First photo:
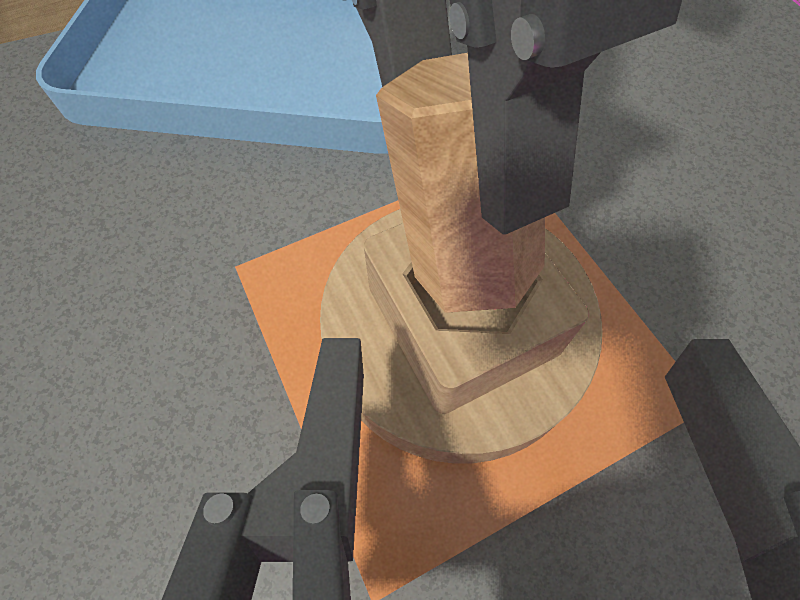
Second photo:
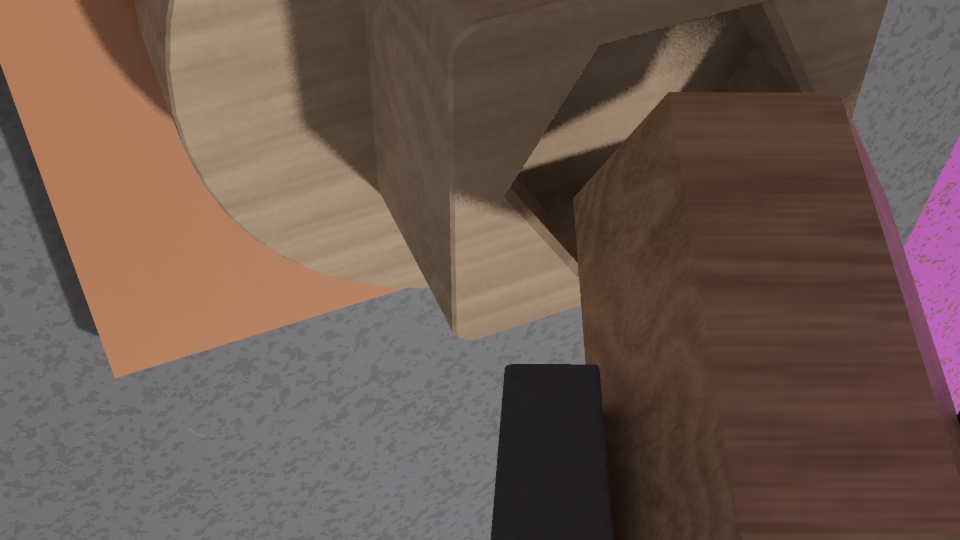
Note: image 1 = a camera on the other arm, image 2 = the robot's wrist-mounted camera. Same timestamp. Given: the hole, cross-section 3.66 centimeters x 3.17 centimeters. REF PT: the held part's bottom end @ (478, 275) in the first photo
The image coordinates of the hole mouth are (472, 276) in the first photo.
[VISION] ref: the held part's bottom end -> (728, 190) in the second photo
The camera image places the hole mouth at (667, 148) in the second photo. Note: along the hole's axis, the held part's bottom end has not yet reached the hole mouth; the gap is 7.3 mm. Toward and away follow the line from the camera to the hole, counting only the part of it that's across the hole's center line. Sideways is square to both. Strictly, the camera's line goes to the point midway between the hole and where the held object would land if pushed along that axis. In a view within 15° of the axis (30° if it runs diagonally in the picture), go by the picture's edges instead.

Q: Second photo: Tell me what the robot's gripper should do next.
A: Tilt the held part's back end 19° to the right and 13° away from the viewer, pivoting on its tip. Shift the held part 2.3 mm to the left and 3.0 mm toward the viewer. Then push it straight in.
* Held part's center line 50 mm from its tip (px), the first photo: (458, 78)
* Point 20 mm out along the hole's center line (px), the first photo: (482, 235)
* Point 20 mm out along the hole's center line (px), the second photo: (766, 275)
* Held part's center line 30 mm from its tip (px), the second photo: (775, 423)
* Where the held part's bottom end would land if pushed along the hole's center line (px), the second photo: (694, 148)
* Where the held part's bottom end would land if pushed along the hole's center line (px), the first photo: (475, 288)
